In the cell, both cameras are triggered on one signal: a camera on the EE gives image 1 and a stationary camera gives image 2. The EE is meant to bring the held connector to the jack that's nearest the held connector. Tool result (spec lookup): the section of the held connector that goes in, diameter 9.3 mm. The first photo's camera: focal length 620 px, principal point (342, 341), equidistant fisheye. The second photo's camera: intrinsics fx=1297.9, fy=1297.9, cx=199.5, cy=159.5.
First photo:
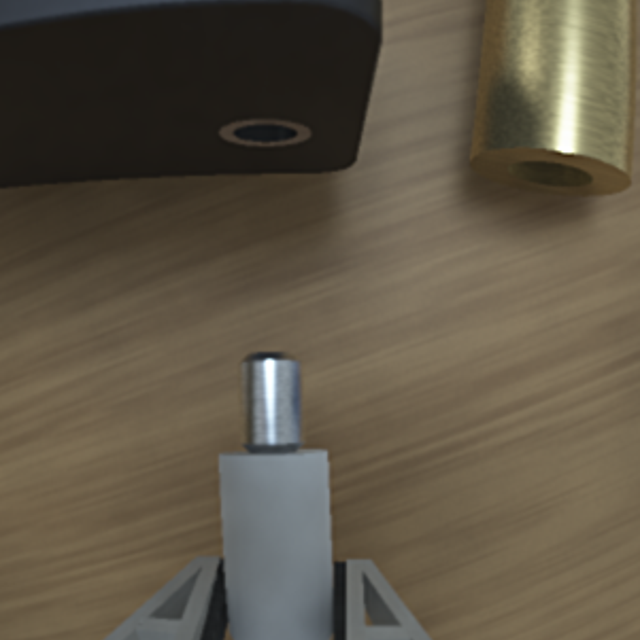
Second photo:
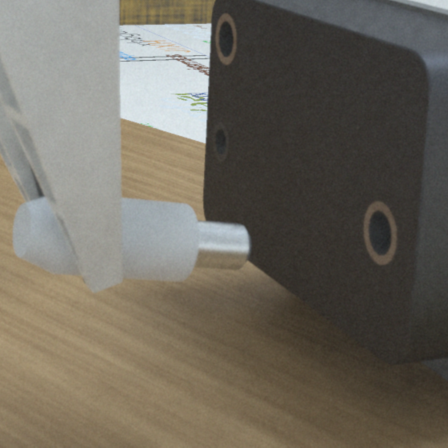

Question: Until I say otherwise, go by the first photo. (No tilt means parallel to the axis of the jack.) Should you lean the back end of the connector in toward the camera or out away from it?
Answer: away
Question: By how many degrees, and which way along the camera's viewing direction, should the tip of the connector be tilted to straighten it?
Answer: 10° toward the camera
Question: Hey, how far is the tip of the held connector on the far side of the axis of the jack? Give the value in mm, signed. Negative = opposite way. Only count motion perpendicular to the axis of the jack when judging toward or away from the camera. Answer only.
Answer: 0.0
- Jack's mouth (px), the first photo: (265, 133)
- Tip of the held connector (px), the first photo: (269, 354)
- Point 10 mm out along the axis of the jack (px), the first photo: (263, 199)
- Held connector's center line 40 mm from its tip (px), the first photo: (281, 627)
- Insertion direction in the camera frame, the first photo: [0.00, -1.00, -0.04]
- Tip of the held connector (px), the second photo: (243, 247)
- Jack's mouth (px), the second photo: (380, 233)
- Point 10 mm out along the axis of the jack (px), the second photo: (338, 236)
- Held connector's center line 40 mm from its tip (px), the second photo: (56, 232)
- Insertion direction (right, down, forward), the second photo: [0.92, -0.06, 0.39]
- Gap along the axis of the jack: 32.2 mm
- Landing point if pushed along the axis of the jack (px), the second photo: (382, 234)
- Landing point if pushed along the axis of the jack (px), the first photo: (271, 133)
